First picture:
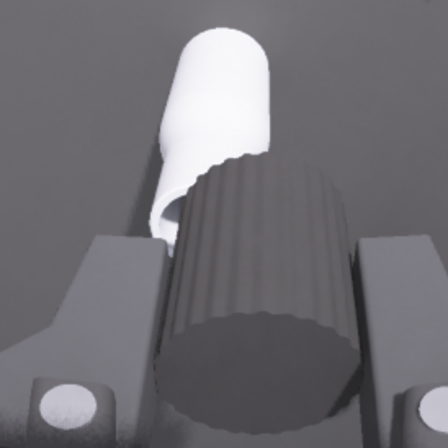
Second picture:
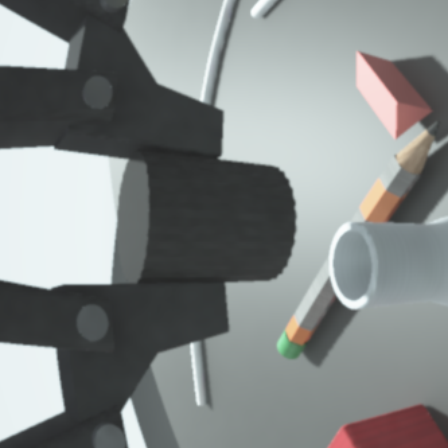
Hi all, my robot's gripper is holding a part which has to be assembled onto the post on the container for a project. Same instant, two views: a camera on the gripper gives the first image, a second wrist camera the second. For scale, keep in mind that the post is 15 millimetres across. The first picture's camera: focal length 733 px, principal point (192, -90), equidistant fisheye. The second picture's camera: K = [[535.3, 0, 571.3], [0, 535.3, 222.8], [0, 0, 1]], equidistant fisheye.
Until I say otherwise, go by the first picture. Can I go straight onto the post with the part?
Not yet. Tilt the part's tail end 5° toward the camera, pivoting on its leading end. Move the part 7.7 mm left and 10.2 mm away from the camera. Then guide it straight on.
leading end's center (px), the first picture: (262, 218)
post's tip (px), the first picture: (202, 227)
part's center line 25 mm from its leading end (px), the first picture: (258, 376)
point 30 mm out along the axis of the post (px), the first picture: (179, 380)
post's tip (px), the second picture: (351, 265)
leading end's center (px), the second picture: (267, 222)
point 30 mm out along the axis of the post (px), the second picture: (184, 270)
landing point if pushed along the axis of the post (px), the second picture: (320, 224)
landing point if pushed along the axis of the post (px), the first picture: (263, 171)
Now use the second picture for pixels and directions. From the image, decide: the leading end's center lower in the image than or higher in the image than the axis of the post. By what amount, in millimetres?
higher, 7.3 mm
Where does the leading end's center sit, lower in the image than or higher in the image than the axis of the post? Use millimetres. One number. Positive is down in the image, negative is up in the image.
-7.3
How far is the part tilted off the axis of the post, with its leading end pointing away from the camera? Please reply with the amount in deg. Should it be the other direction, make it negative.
5
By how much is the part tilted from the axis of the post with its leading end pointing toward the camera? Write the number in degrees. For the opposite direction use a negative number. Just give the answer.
-5
